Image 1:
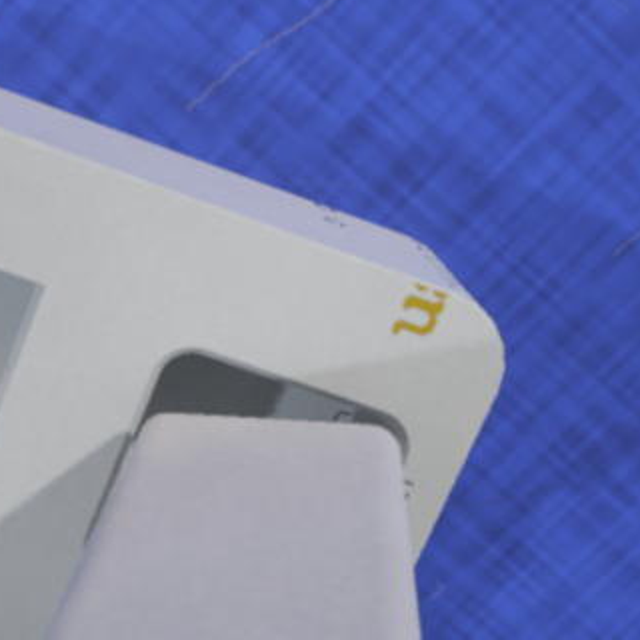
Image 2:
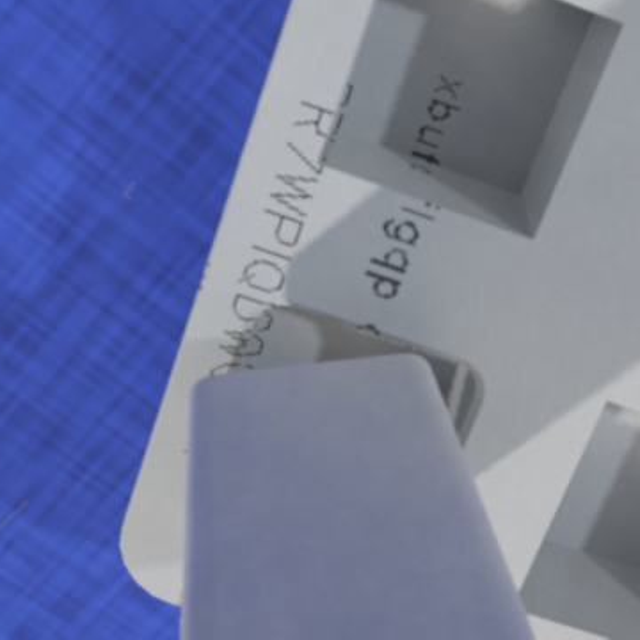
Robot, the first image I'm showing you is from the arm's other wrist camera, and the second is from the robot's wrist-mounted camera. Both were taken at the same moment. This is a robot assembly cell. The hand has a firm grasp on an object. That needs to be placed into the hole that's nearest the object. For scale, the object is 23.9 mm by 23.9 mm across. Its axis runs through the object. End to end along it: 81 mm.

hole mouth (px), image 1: (244, 498)
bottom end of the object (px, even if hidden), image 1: (267, 536)
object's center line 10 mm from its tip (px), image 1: (259, 588)
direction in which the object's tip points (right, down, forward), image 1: [0.19, -0.15, 0.97]
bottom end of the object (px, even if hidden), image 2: (316, 459)
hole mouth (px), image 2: (336, 437)
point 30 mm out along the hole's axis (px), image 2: (304, 619)
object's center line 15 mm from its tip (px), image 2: (332, 554)
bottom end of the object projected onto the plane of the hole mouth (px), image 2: (322, 432)
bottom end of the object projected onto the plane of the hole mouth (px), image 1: (260, 505)
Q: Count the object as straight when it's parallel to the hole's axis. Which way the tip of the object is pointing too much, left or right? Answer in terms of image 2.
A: It points too much to the left.
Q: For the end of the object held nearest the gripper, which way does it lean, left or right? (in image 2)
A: right
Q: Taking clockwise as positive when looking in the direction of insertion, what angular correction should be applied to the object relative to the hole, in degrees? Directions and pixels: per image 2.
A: 21°
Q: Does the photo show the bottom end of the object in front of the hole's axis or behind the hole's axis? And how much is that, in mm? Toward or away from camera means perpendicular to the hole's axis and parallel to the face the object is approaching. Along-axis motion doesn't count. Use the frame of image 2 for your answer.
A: in front, 0.3 mm
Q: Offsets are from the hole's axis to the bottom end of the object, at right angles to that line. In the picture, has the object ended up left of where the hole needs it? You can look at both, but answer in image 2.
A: Yes
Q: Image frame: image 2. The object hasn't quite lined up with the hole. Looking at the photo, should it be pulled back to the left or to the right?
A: It should be pulled back to the right.
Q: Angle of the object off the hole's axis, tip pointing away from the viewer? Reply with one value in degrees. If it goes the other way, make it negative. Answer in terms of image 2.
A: -2
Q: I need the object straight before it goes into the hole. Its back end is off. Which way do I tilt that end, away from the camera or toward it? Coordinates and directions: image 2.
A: Toward the camera.
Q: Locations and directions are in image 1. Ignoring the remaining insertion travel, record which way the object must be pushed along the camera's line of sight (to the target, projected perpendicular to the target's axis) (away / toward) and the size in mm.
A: Toward, 1.0 mm
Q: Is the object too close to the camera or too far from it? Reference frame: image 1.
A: Too far
